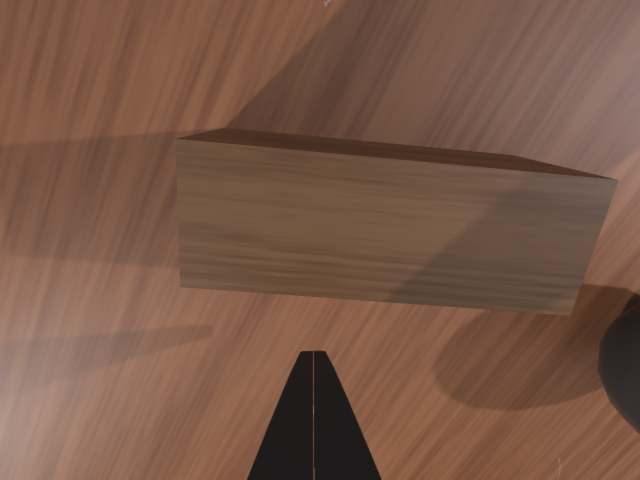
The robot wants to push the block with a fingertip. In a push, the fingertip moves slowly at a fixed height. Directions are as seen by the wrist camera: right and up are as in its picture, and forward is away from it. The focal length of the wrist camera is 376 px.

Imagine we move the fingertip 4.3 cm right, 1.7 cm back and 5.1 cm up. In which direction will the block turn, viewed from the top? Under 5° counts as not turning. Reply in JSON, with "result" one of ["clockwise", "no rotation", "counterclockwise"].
{"result": "counterclockwise"}

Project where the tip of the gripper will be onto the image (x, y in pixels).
[431, 229]
